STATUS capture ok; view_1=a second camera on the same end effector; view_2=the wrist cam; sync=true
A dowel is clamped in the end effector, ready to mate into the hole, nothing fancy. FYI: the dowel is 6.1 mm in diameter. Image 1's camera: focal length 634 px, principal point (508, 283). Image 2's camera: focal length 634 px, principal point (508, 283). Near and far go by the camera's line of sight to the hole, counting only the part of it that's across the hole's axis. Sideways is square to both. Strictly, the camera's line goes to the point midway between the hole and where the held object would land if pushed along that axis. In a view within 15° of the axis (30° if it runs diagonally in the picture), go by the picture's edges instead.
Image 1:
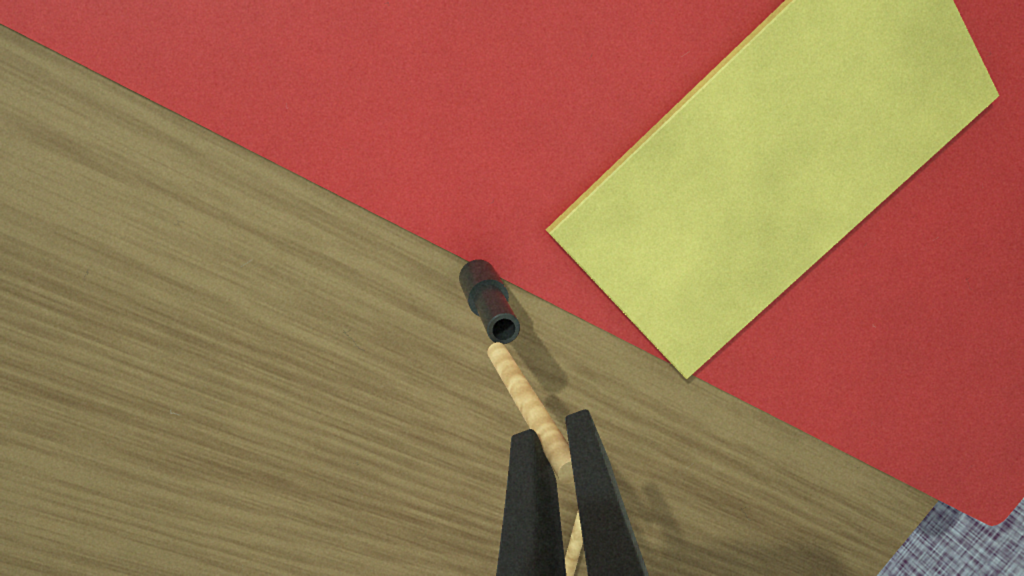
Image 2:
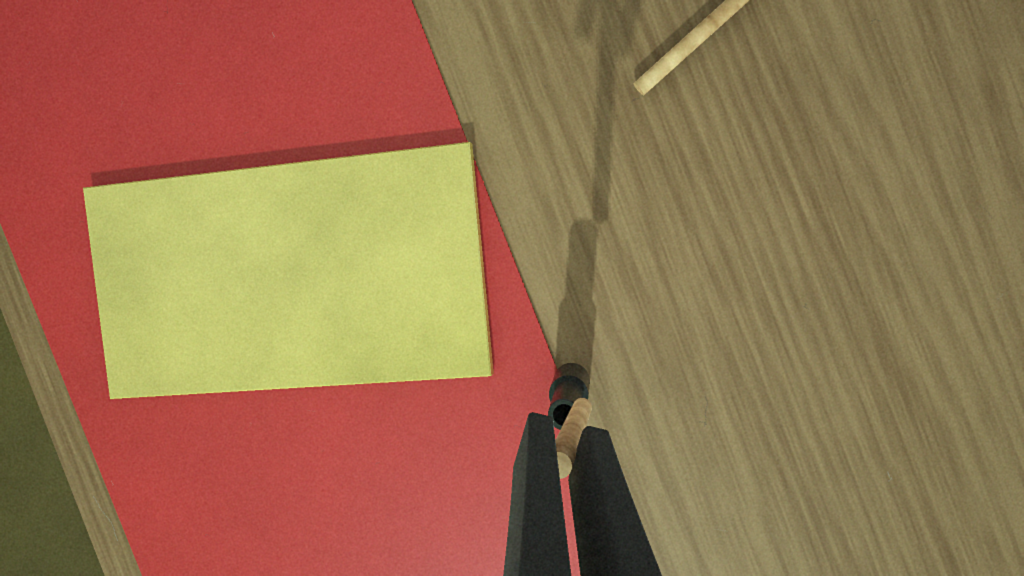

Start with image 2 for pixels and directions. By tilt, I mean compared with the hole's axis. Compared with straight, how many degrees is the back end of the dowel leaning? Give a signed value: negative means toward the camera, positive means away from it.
-3°
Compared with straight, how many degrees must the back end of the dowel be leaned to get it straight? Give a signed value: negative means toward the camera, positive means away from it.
+3°
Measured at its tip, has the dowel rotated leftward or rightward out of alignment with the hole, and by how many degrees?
Rightward, 3°
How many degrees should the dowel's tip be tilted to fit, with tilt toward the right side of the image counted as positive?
-3°
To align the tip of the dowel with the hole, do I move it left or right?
Left
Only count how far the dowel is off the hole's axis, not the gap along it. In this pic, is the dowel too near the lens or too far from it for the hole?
Too near
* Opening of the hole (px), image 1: (503, 329)
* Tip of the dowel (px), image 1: (496, 351)
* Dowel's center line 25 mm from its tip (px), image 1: (520, 389)
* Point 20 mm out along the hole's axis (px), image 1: (517, 356)
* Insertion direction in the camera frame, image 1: [-0.21, -0.33, 0.92]
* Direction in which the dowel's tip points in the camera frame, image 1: [-0.28, -0.33, 0.90]
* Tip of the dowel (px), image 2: (582, 407)
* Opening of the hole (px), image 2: (564, 415)
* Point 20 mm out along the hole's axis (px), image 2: (559, 433)
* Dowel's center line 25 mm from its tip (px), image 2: (575, 425)
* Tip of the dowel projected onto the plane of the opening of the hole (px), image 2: (582, 405)
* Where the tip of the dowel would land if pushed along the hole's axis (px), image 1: (495, 348)
